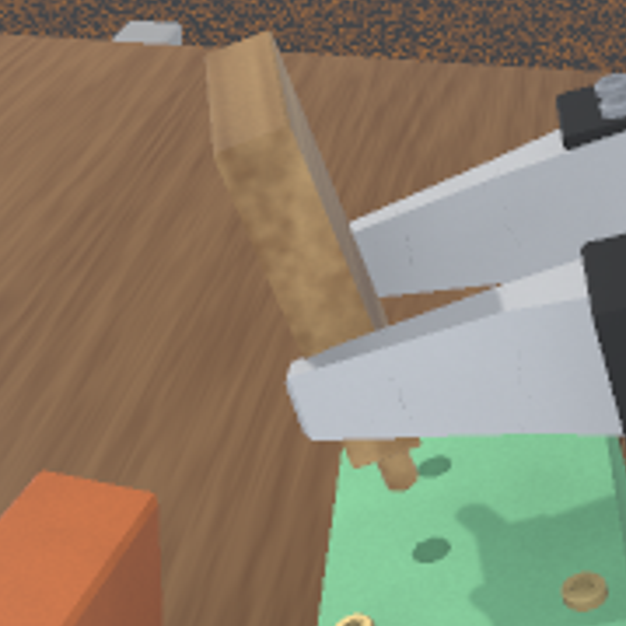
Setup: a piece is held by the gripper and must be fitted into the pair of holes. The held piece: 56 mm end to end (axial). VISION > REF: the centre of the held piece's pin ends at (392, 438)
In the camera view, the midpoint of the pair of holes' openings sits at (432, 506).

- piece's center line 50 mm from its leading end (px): (262, 132)
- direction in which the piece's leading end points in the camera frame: [0.34, 0.82, 0.46]
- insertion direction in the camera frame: [0.30, 0.88, 0.37]
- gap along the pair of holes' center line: 12.3 mm
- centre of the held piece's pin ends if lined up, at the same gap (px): (408, 434)
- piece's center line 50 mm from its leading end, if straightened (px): (280, 108)
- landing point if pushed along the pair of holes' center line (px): (416, 509)
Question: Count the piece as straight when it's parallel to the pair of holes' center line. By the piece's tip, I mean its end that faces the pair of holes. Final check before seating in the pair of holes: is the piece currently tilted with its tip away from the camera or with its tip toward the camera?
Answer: It is tilted with its tip 6° away from the camera.
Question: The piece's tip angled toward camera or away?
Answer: away
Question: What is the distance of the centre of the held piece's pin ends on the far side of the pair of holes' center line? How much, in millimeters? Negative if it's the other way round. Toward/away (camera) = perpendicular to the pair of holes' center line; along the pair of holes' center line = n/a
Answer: 0.4
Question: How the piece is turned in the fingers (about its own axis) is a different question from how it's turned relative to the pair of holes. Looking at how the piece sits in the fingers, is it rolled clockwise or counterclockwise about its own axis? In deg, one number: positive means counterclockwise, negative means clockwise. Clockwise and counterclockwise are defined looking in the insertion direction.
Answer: 10
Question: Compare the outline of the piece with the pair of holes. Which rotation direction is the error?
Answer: Counterclockwise
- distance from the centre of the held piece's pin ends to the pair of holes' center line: 2.3 mm
